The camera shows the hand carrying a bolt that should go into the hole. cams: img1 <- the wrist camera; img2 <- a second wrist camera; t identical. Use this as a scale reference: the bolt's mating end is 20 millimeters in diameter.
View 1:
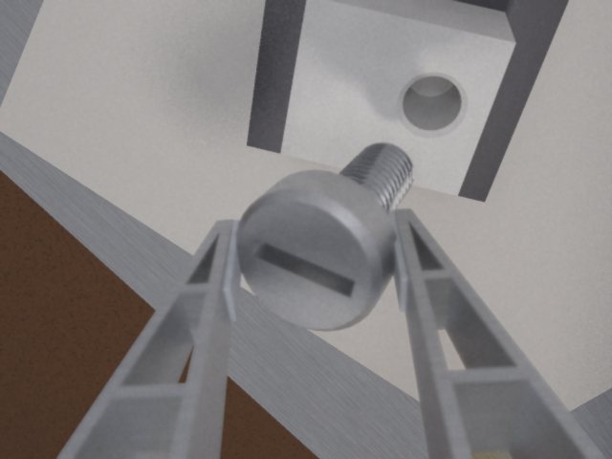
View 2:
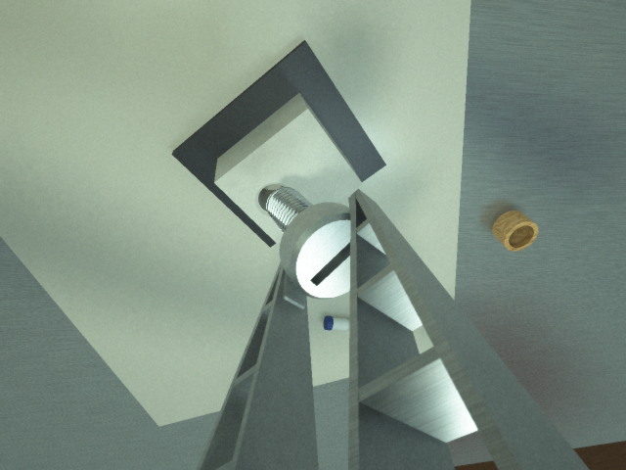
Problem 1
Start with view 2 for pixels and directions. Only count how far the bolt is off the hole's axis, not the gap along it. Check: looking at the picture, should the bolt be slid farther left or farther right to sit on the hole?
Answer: Farther left
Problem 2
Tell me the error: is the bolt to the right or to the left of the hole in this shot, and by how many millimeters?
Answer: To the right, 5 millimeters
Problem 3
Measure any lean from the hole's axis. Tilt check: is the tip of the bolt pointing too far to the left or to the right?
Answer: left
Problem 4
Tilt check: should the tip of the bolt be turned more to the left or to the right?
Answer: right
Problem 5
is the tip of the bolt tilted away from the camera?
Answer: yes
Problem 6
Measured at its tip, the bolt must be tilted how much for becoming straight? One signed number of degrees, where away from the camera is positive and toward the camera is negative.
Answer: -5.4°
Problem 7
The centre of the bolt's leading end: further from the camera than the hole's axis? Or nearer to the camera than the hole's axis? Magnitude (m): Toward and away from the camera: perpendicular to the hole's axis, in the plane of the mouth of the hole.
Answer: nearer, 0.015 m
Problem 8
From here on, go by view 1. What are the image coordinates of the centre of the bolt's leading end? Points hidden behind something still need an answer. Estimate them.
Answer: [385, 170]
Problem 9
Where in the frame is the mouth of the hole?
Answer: [431, 106]
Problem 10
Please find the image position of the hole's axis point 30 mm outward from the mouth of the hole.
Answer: [432, 144]
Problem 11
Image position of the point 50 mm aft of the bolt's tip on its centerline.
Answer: [325, 241]
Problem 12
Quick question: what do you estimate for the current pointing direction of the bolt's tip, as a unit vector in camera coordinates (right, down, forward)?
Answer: [0.41, -0.45, 0.80]
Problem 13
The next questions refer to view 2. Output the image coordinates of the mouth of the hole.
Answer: [274, 200]
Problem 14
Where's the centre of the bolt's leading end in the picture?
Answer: [283, 203]
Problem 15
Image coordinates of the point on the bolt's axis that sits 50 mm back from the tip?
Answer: [322, 244]
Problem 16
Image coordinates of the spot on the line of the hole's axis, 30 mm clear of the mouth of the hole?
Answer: [278, 225]
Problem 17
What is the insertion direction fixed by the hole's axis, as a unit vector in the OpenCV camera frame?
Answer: [-0.17, -0.56, 0.81]
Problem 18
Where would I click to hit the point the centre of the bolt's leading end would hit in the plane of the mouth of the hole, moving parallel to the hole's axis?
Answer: [278, 176]
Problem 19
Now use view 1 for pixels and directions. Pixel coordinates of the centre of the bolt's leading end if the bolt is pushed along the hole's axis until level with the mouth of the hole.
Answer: [390, 126]
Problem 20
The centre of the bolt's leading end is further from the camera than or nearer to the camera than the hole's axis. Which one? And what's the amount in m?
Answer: further, 0.008 m
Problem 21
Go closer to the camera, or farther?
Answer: Closer.
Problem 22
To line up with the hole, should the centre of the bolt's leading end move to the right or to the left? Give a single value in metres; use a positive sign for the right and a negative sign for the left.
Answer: 0.014
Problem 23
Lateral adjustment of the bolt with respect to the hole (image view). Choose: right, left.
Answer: Right
